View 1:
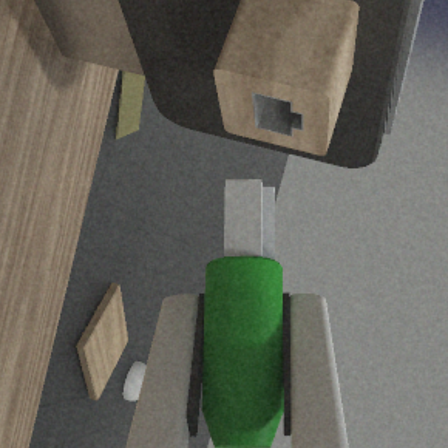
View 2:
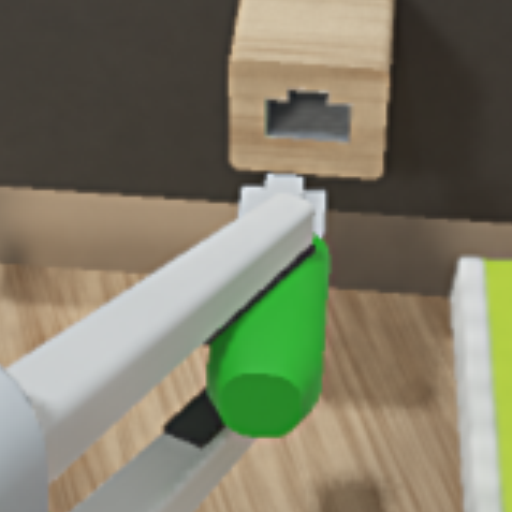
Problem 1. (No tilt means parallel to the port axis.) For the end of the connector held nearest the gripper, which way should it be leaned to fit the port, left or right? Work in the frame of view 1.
left

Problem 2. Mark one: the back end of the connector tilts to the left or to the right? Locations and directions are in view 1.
right

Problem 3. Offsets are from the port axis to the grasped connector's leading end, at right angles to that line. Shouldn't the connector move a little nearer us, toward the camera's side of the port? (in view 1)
No
